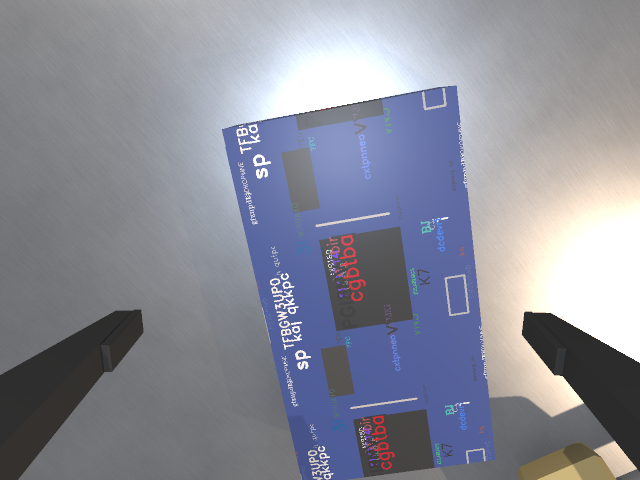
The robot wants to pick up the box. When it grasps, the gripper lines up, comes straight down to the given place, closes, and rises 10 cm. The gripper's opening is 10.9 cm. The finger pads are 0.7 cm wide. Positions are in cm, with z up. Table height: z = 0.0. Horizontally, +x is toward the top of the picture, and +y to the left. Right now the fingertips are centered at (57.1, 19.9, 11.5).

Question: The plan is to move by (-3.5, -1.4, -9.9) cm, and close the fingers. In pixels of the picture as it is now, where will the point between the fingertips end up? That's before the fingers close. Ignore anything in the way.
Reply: (359, 300)

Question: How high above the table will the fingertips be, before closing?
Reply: 1.6 cm

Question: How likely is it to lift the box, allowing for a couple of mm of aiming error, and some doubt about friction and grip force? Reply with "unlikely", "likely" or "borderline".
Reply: borderline
